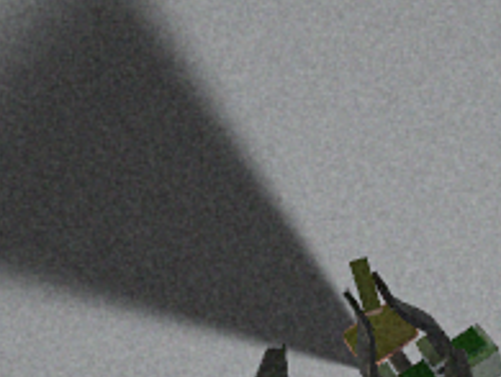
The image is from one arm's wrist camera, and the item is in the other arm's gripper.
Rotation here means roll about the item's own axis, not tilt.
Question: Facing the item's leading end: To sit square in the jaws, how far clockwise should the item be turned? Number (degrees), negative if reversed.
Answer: -17
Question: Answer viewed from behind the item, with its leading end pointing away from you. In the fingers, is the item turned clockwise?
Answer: no
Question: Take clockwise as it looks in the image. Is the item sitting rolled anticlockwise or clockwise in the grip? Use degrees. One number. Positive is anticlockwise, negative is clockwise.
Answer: -17
